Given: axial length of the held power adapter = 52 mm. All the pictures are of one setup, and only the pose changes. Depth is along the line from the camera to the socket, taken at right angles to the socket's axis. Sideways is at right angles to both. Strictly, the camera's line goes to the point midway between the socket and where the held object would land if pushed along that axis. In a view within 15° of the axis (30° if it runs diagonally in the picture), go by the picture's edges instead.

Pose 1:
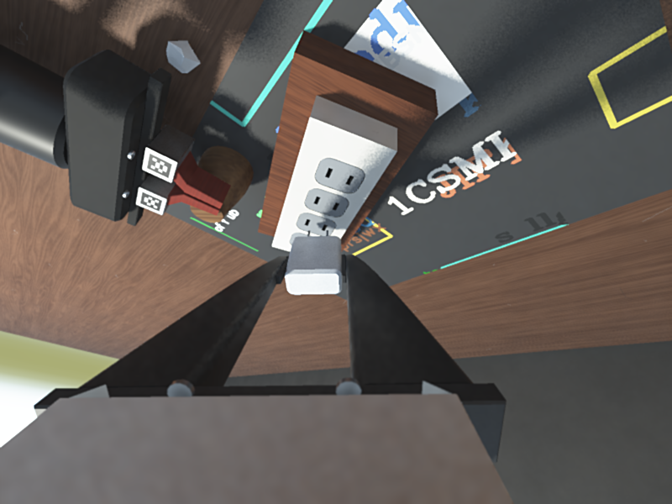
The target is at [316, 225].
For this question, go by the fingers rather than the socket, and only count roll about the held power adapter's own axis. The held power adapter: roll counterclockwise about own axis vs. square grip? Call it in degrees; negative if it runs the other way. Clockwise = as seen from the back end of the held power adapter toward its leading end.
0

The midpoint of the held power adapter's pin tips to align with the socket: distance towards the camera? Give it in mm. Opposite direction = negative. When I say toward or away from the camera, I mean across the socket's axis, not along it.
0.6

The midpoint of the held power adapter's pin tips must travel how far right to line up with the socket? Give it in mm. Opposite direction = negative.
-3.1

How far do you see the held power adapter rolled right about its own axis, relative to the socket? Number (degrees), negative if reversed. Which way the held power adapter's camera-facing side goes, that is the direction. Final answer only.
-22

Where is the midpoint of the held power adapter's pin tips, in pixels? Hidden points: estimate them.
[318, 234]

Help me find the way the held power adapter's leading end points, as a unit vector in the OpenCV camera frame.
[0.01, -0.59, 0.81]

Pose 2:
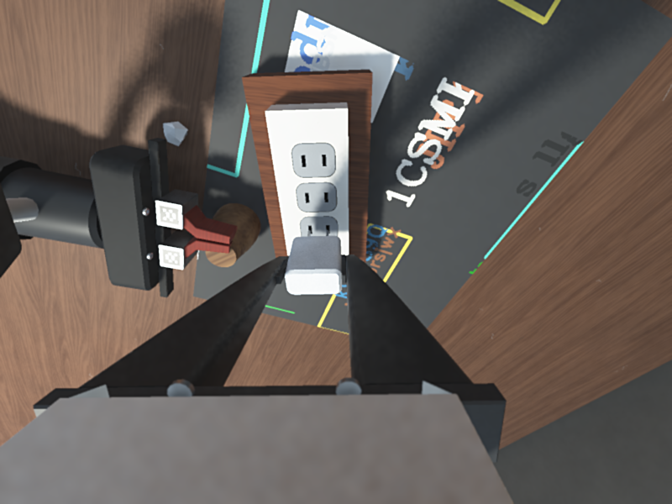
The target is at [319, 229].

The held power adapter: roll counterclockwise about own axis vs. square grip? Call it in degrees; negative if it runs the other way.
0

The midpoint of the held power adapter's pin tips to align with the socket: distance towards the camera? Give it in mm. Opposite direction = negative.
0.0

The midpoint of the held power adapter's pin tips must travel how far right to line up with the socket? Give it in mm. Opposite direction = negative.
0.0

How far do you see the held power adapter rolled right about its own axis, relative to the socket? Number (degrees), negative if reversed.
0

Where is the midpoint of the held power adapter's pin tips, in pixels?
[318, 234]

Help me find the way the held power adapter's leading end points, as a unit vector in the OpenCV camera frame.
[0.01, -0.59, 0.81]

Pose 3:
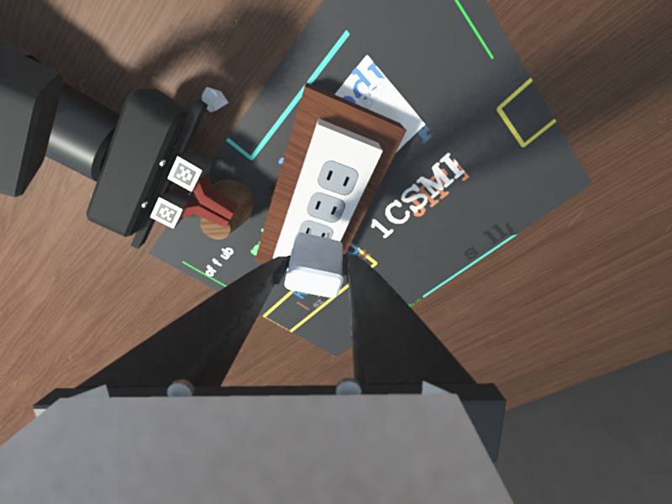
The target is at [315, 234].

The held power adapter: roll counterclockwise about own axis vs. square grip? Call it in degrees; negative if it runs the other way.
-17

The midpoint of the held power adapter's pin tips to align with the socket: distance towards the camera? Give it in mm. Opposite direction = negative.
-16.2

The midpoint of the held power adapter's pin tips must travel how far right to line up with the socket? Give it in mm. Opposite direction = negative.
-2.5

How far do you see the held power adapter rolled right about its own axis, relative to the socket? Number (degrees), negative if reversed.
-6

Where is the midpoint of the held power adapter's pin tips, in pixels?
[318, 234]

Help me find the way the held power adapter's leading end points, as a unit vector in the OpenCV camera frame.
[0.01, -0.59, 0.81]

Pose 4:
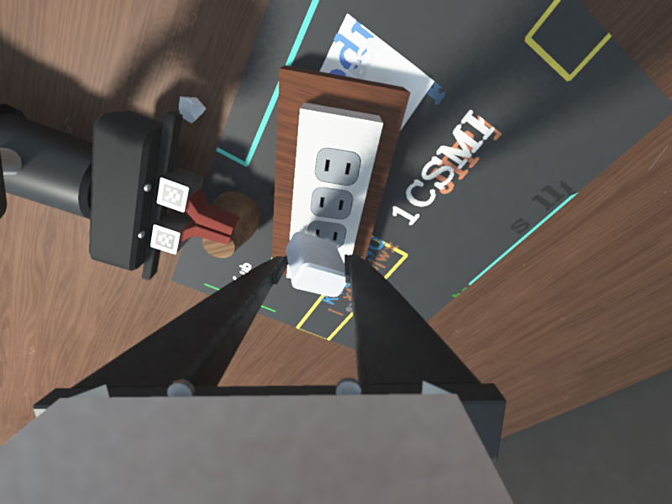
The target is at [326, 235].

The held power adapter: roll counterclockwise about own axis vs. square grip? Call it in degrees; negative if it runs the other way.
-31

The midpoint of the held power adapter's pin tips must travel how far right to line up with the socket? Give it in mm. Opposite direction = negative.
13.3

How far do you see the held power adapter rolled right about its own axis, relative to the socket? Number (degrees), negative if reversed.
20

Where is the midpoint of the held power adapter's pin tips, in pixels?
[307, 235]

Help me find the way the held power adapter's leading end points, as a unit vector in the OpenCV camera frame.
[-0.24, -0.56, 0.79]

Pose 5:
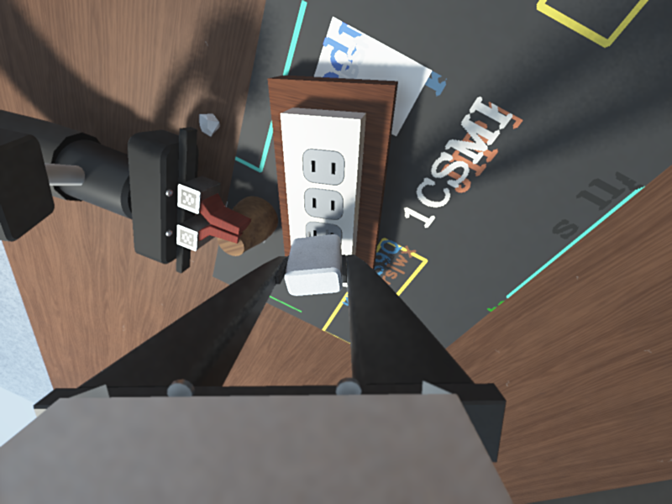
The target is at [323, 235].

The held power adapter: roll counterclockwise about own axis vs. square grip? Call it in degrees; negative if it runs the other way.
5

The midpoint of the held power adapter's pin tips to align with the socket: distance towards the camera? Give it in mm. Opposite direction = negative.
-1.6

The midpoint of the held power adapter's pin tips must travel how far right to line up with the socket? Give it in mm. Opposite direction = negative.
3.6

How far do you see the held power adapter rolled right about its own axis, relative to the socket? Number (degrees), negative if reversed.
-8

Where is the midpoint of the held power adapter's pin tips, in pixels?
[318, 234]

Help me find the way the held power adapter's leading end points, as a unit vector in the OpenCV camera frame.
[0.01, -0.59, 0.81]

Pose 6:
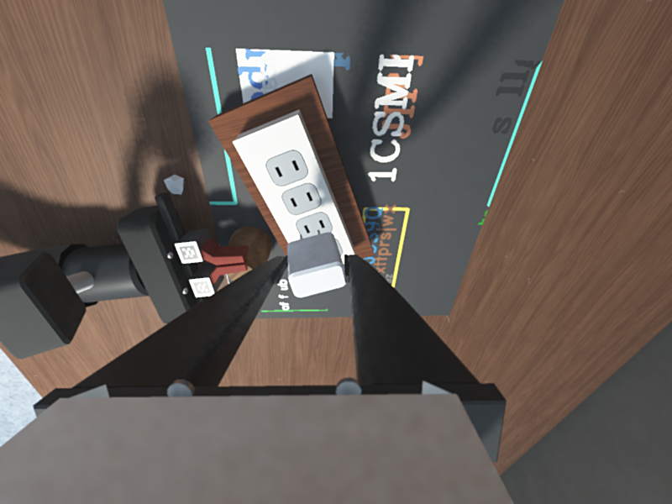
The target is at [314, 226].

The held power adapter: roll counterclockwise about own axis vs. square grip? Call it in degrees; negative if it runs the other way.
10

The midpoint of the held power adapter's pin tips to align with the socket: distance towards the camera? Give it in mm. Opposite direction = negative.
-7.3

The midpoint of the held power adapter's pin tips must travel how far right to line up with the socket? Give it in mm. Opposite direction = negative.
2.8

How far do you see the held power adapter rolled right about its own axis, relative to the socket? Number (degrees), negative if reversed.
9

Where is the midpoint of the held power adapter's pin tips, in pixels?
[310, 235]

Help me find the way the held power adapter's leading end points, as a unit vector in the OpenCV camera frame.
[-0.16, -0.54, 0.82]

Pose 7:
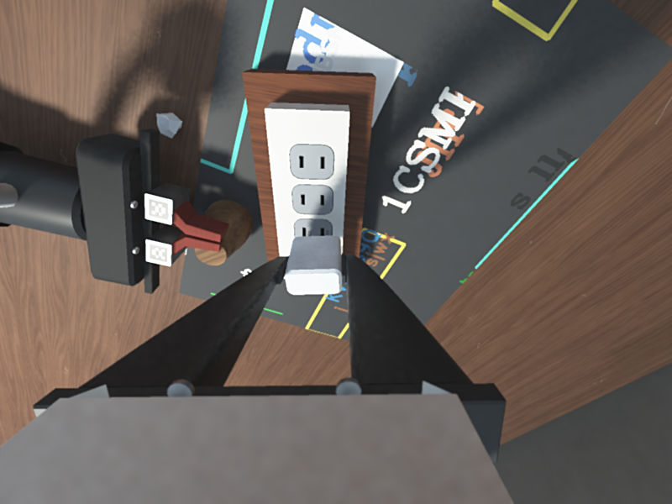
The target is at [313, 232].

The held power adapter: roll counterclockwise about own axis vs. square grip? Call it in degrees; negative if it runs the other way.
1

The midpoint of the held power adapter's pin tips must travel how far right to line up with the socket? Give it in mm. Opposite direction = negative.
-3.9

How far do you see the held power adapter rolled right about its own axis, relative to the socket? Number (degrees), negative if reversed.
-4

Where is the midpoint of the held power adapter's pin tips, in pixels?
[318, 234]

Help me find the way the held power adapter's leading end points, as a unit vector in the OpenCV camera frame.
[0.01, -0.59, 0.81]

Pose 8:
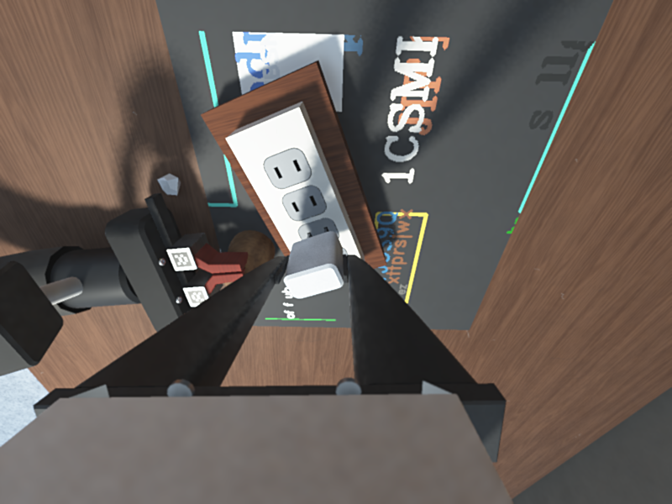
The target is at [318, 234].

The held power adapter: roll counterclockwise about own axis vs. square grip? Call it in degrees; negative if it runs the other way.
19

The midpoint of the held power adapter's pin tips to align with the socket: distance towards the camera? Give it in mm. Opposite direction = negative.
0.0

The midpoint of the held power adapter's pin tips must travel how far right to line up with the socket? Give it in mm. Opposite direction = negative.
0.0

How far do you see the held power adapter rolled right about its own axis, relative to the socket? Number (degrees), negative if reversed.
0

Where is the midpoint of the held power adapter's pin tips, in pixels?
[318, 234]

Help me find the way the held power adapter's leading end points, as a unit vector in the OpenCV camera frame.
[0.01, -0.58, 0.81]
